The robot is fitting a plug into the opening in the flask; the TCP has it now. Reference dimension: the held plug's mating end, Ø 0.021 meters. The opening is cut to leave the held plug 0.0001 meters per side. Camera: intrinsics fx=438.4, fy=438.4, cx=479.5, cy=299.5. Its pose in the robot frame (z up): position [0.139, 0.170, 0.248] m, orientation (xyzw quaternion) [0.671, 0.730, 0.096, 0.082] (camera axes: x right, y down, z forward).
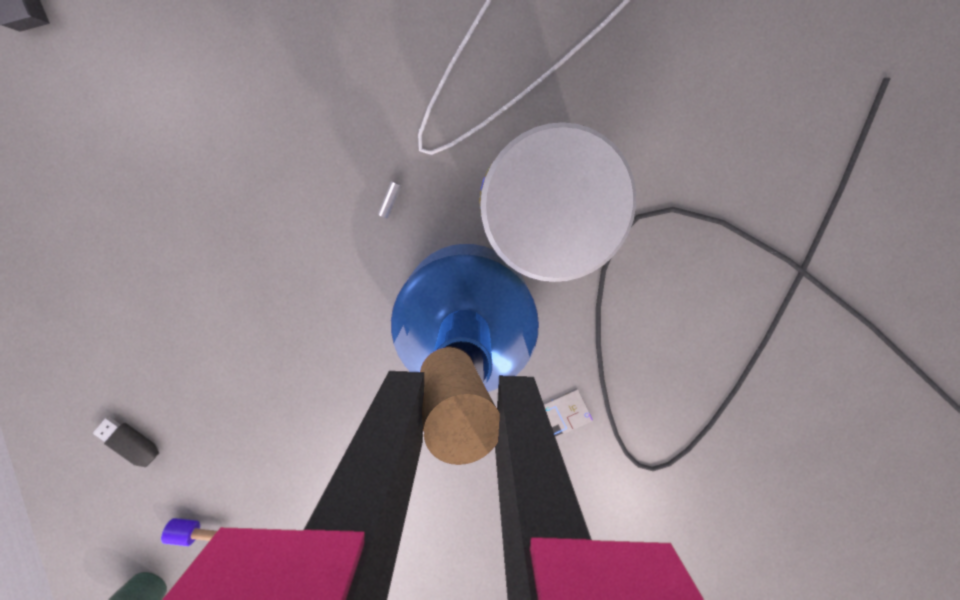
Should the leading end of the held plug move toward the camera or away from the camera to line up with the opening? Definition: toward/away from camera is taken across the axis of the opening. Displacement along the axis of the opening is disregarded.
Away
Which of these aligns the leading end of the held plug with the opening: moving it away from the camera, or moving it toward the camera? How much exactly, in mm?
Away, 2 mm
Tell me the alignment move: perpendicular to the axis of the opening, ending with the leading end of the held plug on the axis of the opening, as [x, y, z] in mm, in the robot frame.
[2.5, 5.2, 0.0]
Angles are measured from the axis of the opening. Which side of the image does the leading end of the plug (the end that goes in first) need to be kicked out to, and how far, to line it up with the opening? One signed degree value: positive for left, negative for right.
-10.5°
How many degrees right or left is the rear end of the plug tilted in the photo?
10.5° right.
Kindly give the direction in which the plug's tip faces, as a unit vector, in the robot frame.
[0.00, -0.18, -0.98]
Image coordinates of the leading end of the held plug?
(447, 373)
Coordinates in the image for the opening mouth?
(461, 366)
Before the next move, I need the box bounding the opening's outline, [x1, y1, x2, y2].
[434, 341, 488, 391]
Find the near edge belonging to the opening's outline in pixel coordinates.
(464, 341)
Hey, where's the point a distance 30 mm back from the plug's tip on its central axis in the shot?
(459, 415)
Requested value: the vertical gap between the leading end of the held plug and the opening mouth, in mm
13 mm
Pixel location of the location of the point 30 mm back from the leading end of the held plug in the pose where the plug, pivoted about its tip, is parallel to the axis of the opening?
(440, 415)
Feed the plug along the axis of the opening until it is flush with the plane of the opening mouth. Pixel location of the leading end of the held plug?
(449, 359)
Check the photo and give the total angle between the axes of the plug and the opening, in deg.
10.5°
